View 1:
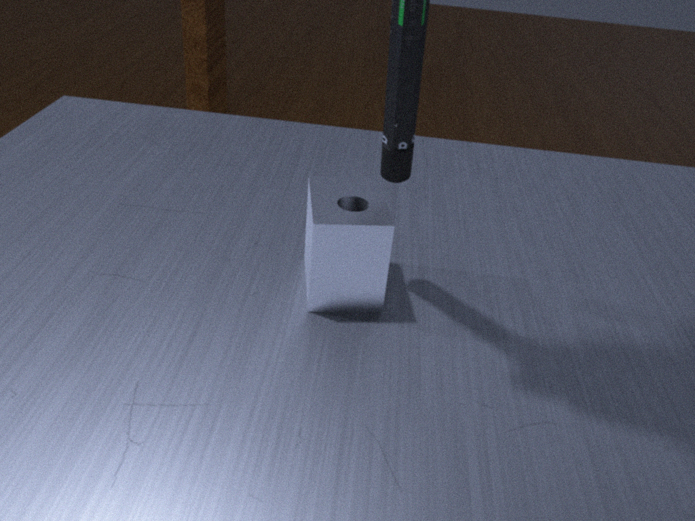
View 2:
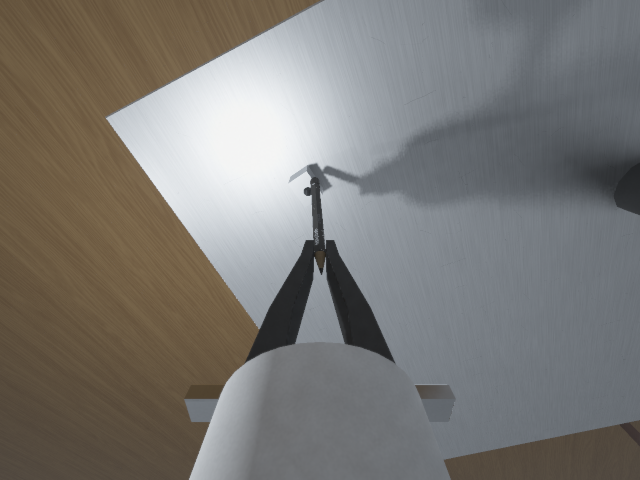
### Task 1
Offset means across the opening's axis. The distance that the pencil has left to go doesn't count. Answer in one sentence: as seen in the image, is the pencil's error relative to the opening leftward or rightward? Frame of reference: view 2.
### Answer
Its error is rightward.
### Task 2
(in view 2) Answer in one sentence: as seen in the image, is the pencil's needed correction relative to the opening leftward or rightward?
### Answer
Its needed correction is leftward.
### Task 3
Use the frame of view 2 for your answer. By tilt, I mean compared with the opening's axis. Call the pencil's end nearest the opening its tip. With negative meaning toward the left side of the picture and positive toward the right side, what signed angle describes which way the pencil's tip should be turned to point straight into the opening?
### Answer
+2.9°
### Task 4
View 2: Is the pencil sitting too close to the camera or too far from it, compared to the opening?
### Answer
Too close
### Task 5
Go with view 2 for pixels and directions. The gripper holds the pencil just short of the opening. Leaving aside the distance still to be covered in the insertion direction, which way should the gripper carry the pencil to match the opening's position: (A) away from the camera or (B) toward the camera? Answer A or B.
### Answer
A
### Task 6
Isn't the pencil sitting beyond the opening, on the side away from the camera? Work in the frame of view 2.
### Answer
No
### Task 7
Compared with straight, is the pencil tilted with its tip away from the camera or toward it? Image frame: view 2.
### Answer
It's tilted with its tip toward the camera.
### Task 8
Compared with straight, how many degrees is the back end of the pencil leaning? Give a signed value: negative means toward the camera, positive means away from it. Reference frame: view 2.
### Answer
+11.6°
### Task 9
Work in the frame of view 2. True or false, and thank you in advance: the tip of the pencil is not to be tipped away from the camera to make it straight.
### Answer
False
